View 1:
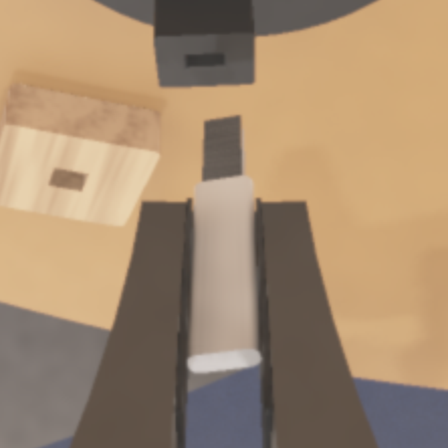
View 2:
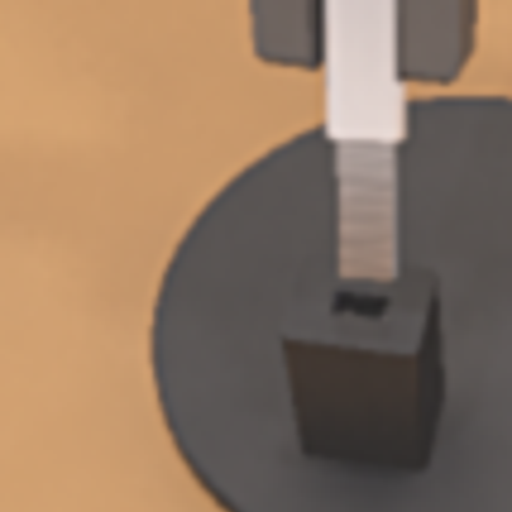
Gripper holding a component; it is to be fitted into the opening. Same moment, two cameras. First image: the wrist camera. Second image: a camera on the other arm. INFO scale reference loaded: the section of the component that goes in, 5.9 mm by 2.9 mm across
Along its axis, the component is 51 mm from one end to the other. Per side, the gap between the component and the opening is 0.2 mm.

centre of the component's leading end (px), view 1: (224, 124)
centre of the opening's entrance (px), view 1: (205, 61)
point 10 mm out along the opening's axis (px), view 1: (206, 110)
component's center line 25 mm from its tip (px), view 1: (224, 221)
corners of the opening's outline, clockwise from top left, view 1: (185, 56), (224, 54), (225, 67), (186, 68)
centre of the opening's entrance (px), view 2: (359, 302)
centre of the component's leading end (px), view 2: (367, 272)
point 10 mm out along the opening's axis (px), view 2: (352, 246)
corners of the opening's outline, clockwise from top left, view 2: (336, 288), (388, 295), (383, 317), (330, 310)
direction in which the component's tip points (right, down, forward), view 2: [-0.06, 0.84, 0.53]
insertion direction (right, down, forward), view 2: [-0.03, 0.59, 0.81]
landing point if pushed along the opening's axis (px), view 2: (374, 329)
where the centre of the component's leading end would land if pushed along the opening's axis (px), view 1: (221, 75)

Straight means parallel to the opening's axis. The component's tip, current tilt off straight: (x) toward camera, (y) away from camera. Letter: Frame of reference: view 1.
y

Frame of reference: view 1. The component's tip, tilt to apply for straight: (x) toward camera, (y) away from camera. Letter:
x

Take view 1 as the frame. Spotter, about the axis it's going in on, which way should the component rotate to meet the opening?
Clockwise

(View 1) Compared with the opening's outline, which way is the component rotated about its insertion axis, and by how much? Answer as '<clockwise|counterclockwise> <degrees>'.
counterclockwise 9.0

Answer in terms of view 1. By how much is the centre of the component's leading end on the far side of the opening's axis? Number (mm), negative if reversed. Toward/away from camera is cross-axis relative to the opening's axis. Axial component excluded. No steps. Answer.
3.6

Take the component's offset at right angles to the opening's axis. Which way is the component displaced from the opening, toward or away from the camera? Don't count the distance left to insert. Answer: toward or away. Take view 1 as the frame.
away

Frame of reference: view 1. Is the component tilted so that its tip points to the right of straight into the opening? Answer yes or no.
yes

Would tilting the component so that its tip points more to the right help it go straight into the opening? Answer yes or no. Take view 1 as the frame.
no

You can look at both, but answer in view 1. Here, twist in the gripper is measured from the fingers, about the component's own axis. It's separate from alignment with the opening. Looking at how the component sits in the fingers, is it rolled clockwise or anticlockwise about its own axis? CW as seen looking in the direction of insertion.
anticlockwise

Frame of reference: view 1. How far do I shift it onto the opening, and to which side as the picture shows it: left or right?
2.6 mm to the left

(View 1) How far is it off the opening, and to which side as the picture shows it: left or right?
2.6 mm to the right

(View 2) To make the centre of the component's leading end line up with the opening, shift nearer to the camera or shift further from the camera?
further

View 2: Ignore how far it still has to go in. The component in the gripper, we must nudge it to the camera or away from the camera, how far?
Away from the camera, 4.2 mm.
